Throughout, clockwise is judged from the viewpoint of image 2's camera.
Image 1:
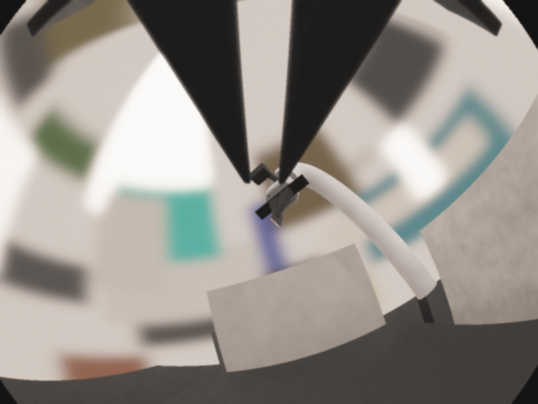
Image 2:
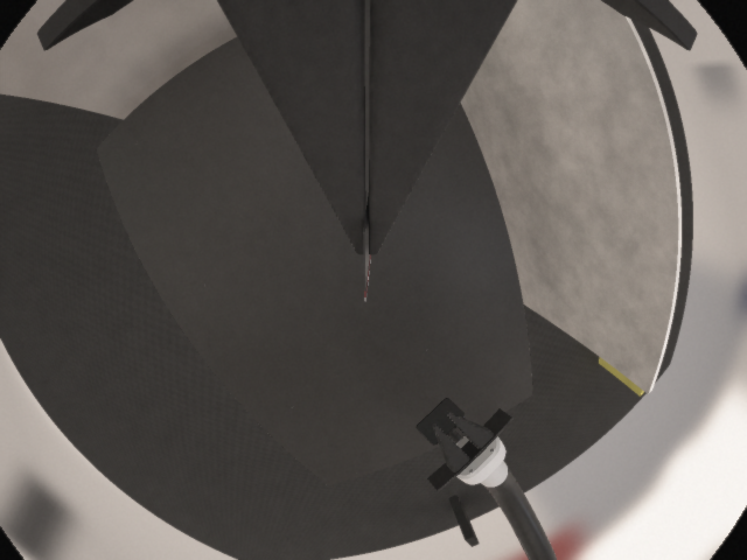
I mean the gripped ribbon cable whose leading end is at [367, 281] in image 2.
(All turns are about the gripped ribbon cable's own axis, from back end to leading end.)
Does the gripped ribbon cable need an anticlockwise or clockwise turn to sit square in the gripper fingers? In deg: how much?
5.4° anticlockwise
